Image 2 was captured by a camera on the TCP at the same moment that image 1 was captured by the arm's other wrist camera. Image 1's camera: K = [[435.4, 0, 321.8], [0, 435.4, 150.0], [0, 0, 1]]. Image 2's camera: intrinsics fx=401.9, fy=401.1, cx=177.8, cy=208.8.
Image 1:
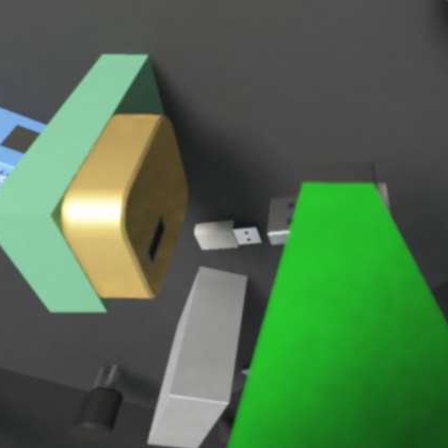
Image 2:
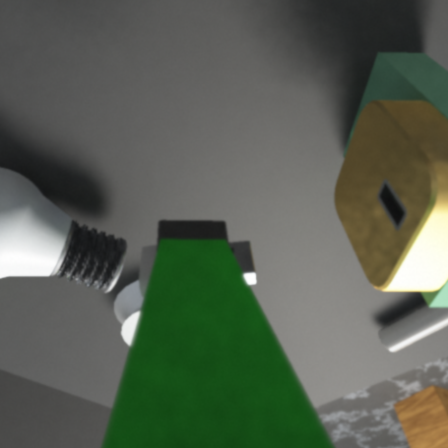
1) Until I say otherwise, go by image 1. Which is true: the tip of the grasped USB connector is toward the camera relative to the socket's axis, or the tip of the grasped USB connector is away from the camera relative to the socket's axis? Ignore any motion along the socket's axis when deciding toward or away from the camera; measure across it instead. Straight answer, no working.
toward
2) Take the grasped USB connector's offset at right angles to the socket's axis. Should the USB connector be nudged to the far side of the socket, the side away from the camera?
Yes
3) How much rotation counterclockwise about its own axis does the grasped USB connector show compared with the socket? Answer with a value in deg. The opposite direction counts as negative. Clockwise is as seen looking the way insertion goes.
0
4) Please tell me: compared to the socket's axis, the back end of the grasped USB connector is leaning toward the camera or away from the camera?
toward
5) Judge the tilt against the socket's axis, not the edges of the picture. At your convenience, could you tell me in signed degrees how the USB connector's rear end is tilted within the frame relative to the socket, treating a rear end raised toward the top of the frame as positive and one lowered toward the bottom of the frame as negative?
+6°
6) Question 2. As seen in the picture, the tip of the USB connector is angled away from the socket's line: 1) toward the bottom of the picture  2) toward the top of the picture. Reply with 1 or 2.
1
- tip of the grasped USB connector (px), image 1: [270, 221]
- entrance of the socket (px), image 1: [156, 239]
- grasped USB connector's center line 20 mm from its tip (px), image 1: [347, 213]
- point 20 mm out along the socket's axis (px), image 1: [225, 240]
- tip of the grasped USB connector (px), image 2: [253, 261]
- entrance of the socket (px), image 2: [391, 204]
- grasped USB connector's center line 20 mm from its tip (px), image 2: [180, 267]
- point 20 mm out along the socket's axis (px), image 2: [314, 203]
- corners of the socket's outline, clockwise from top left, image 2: [385, 182], [405, 212], [397, 227], [379, 196]
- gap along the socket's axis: 34.7 mm
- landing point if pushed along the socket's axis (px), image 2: [379, 262]
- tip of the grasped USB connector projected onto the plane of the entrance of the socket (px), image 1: [135, 220]
